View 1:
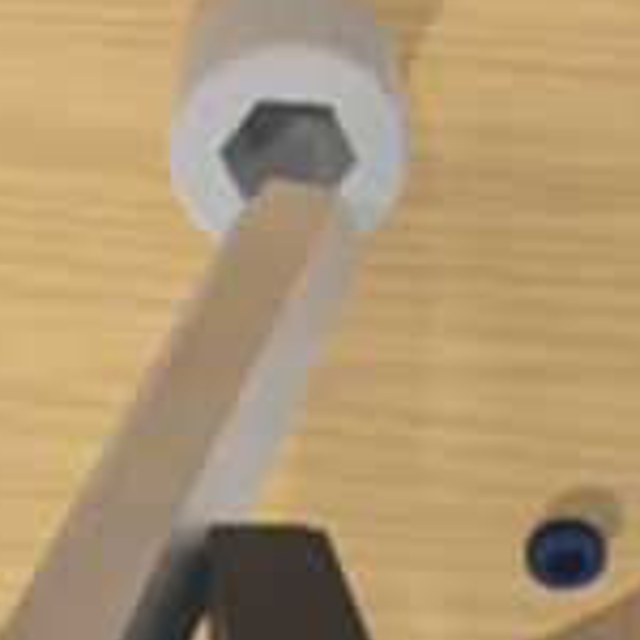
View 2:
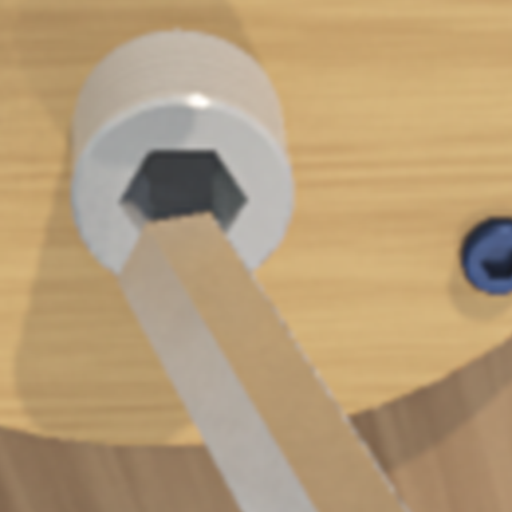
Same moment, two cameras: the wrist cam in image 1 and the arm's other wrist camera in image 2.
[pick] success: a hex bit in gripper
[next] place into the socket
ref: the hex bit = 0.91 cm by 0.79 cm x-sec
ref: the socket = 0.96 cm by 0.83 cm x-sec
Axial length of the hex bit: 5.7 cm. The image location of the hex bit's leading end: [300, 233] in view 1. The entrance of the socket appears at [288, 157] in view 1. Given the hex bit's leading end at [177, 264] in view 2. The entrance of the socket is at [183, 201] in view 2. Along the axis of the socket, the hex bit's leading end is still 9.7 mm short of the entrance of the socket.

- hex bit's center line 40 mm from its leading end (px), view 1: [109, 612]
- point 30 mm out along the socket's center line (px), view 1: [296, 410]
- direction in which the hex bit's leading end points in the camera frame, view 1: [0.35, -0.55, 0.76]
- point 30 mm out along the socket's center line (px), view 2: [198, 435]
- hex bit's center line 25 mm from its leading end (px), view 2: [297, 464]
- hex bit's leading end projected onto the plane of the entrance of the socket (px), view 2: [173, 197]
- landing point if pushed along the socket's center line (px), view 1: [297, 161]
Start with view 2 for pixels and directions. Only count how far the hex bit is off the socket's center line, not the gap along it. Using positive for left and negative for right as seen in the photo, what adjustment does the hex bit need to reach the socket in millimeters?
-1 mm
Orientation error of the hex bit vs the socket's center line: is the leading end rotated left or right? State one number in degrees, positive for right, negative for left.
-14.9
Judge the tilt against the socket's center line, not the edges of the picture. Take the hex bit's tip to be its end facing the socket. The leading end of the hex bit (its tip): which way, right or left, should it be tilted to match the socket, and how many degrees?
Right, 14.9°
